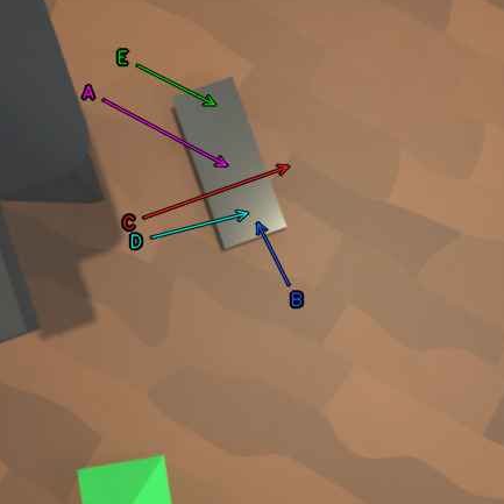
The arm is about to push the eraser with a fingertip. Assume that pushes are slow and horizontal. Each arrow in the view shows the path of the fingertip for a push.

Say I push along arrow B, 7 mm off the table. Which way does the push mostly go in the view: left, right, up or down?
up

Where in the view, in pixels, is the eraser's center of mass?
(229, 165)

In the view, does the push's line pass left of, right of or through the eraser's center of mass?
Through it

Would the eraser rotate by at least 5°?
No.
